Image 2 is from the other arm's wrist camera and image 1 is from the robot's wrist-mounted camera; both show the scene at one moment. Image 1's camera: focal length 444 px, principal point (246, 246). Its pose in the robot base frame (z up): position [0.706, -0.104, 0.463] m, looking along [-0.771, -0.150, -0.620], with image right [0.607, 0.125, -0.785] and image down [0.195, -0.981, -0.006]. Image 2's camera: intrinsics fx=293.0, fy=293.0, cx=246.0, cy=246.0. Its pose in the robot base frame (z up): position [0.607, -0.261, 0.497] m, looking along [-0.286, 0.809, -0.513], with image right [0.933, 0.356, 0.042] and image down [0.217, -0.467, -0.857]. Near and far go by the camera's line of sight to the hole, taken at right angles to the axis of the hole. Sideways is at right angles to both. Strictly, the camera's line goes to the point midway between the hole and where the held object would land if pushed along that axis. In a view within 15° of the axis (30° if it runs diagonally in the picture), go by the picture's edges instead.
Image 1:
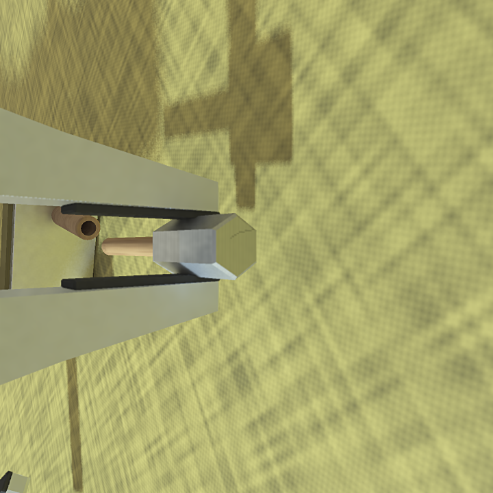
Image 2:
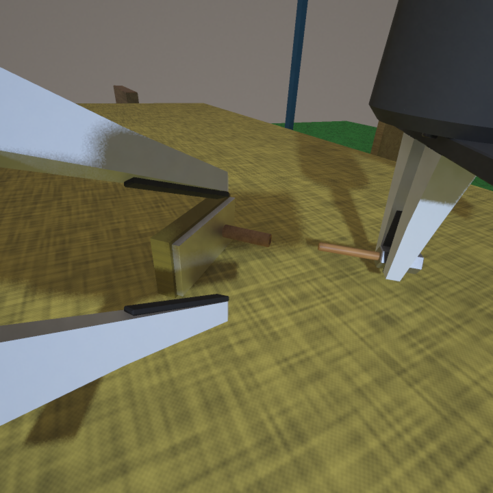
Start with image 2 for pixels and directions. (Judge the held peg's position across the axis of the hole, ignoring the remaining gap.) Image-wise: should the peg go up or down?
Down

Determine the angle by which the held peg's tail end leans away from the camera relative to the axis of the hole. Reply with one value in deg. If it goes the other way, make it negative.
11

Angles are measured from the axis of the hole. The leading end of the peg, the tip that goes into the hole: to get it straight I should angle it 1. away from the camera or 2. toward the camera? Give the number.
1

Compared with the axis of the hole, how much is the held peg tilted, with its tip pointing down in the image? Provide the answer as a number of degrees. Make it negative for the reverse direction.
3

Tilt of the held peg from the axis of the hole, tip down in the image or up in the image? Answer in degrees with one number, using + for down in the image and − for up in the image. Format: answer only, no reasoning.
3

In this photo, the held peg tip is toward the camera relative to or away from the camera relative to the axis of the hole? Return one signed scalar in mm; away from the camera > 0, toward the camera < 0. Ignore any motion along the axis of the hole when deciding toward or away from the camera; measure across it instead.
-2.1

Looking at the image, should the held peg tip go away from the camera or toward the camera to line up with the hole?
Away
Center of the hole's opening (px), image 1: (88, 228)
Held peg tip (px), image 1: (109, 246)
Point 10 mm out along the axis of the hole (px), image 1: (100, 234)
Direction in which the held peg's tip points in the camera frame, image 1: [-0.66, 0.00, 0.75]
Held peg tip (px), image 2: (318, 246)
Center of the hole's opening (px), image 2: (270, 240)
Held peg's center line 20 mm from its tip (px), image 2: (358, 252)
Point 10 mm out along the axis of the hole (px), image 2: (287, 244)
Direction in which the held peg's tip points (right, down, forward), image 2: [-0.98, -0.17, 0.09]
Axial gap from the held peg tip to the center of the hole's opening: 26.0 mm
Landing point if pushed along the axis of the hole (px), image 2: (270, 235)
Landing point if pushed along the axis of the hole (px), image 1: (77, 229)
